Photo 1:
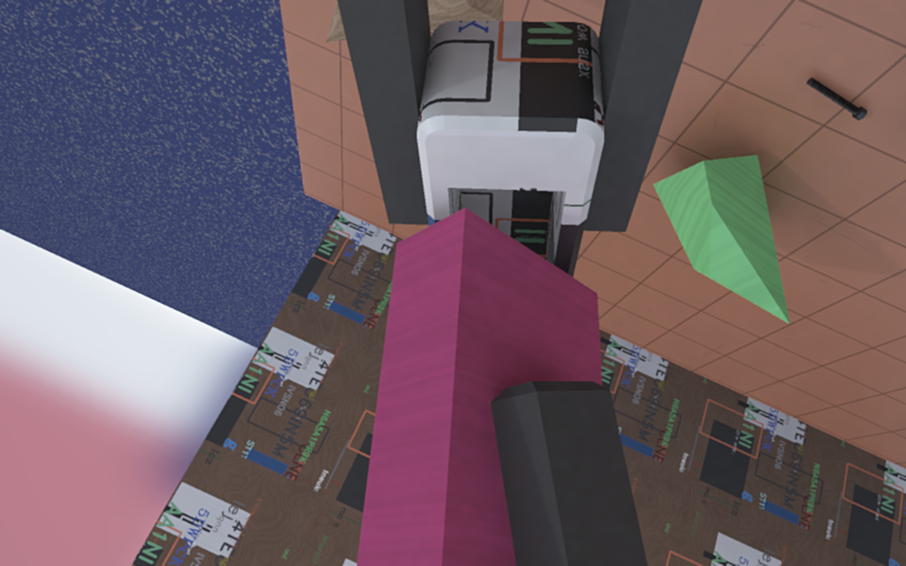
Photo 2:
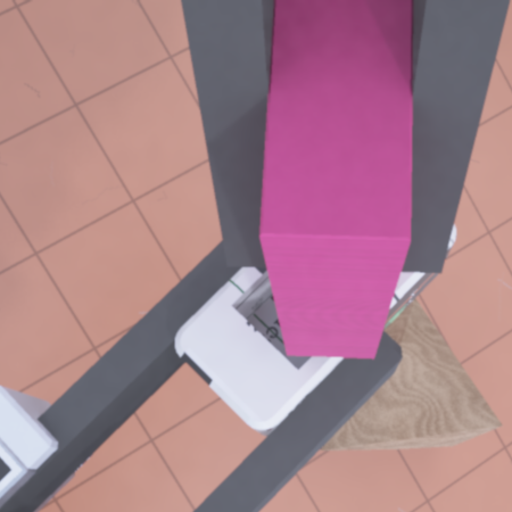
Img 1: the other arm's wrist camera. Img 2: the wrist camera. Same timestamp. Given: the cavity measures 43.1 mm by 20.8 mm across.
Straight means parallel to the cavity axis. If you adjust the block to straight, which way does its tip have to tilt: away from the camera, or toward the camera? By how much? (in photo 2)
Away from the camera, 2 degrees
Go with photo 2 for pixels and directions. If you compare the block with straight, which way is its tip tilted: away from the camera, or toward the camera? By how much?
Toward the camera, 2 degrees
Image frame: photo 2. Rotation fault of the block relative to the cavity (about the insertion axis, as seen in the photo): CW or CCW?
CCW
